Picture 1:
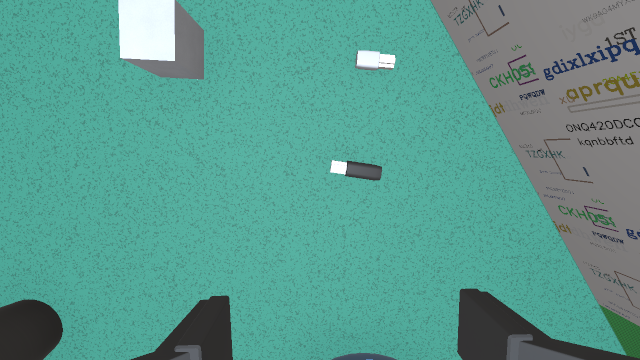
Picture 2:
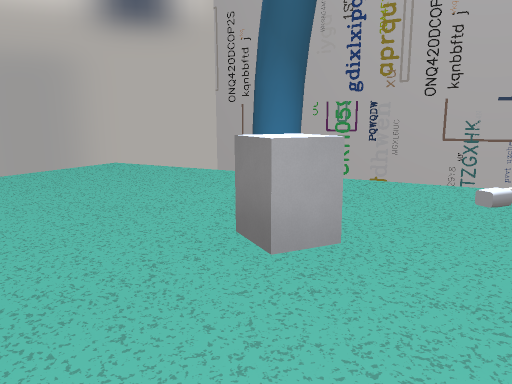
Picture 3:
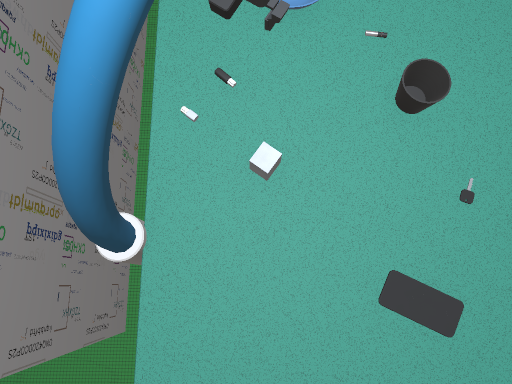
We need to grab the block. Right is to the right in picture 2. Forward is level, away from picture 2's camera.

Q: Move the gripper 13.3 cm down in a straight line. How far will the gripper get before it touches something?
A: All the way
